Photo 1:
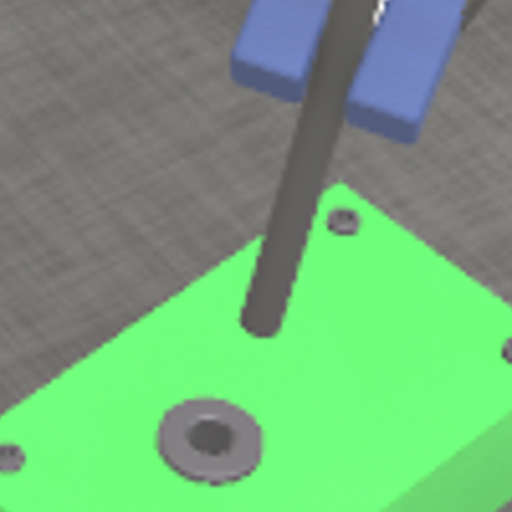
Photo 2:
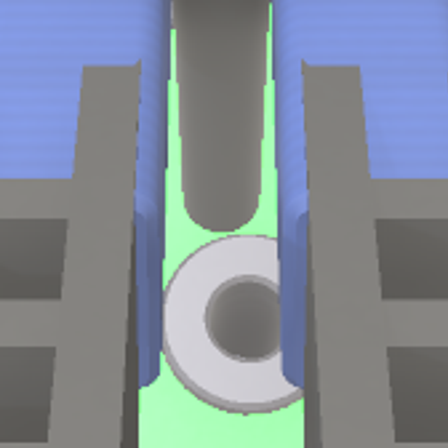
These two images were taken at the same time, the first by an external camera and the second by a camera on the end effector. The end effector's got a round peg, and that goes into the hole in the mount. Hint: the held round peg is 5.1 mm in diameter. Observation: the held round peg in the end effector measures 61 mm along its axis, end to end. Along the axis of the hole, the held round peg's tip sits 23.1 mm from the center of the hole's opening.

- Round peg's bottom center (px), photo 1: (260, 323)
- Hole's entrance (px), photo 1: (211, 435)
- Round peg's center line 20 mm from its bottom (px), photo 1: (296, 201)
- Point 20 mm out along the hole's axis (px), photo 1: (234, 325)
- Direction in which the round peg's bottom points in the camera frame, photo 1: [-0.10, 0.64, 0.76]
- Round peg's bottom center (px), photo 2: (221, 195)
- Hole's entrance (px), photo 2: (249, 318)
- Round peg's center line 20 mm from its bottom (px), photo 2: (221, 93)
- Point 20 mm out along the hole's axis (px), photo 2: (267, 230)
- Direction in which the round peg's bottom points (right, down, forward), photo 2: [0.00, 0.44, 0.90]
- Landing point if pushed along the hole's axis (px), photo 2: (205, 300)
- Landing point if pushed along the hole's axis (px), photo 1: (232, 451)
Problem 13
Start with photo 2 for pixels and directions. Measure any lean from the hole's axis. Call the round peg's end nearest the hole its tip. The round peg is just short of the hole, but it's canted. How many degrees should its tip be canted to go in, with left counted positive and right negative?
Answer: +2.4°
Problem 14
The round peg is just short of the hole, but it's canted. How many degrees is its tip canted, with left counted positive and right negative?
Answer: -2.4°
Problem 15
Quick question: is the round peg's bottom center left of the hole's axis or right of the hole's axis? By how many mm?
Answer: 3.4 mm left
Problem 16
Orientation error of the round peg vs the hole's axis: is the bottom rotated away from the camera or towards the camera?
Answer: Away
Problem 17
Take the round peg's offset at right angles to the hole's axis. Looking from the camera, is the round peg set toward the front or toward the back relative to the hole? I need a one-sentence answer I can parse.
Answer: It is set toward the back.
